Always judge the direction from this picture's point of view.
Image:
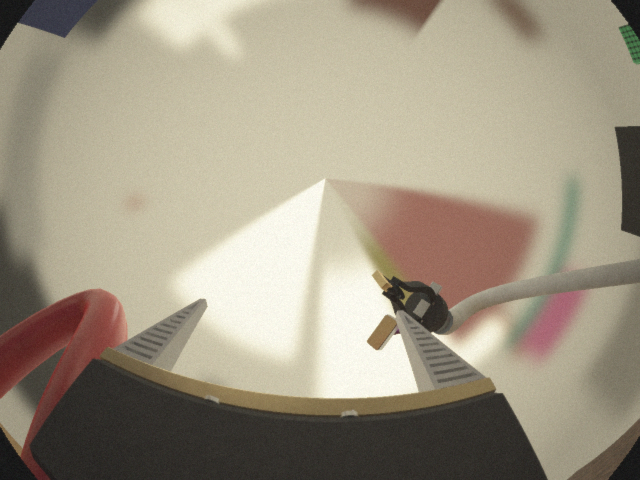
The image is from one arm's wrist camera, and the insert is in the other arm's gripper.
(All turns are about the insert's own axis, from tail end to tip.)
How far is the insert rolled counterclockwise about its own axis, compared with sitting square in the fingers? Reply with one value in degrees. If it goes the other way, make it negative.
-16

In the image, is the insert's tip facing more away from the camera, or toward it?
Toward

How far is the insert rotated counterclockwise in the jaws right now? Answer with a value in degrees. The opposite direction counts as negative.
-16
